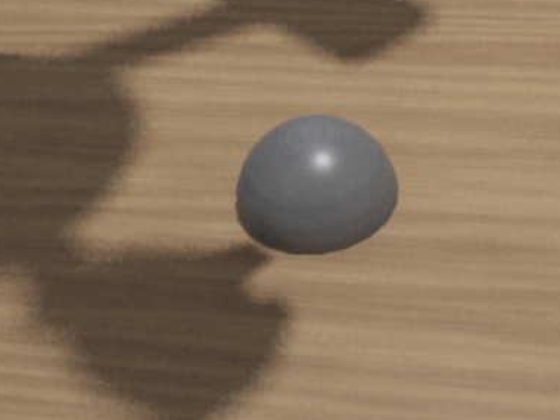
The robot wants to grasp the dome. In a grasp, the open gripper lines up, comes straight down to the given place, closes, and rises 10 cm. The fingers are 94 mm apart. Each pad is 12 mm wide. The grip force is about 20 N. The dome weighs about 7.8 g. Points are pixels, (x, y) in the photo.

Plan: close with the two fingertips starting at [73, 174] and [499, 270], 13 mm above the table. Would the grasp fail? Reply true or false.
true
